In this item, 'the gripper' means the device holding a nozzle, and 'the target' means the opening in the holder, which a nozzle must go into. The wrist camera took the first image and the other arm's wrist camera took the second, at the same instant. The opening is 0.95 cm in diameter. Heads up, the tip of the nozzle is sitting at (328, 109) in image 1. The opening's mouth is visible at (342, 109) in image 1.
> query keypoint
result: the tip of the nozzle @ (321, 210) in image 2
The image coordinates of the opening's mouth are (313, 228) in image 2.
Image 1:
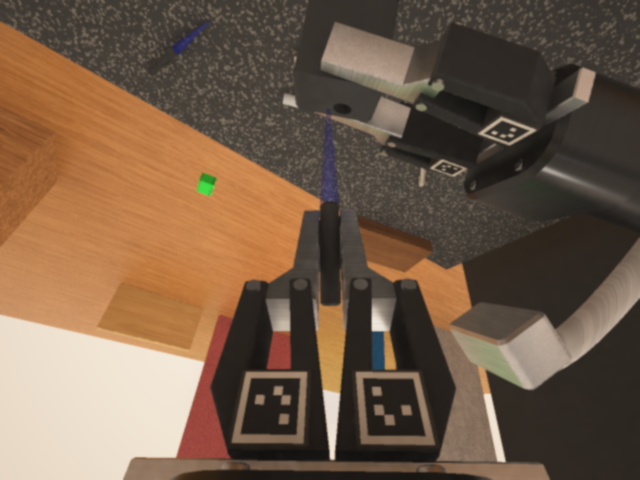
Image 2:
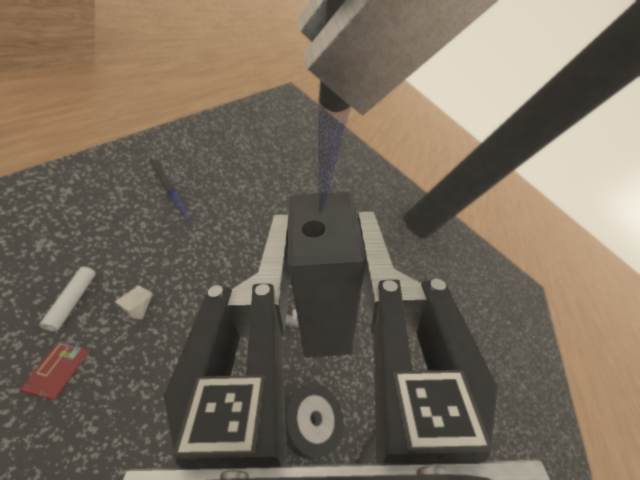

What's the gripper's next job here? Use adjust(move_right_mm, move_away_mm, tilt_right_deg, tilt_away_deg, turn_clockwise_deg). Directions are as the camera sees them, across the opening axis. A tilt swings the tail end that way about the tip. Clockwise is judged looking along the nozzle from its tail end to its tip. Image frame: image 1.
adjust(6.5, 3.3, -11, 6, 0)
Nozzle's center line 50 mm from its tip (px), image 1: (329, 209)
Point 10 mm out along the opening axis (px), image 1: (338, 128)
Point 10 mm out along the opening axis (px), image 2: (312, 209)
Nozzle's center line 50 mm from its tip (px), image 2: (335, 94)
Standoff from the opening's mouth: 4 mm
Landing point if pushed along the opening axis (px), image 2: (321, 217)
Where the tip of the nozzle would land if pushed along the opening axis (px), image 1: (329, 102)

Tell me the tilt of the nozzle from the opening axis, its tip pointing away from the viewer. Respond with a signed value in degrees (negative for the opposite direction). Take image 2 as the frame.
+11

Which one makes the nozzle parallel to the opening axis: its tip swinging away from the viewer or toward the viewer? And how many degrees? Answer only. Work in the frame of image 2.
Toward, 11°
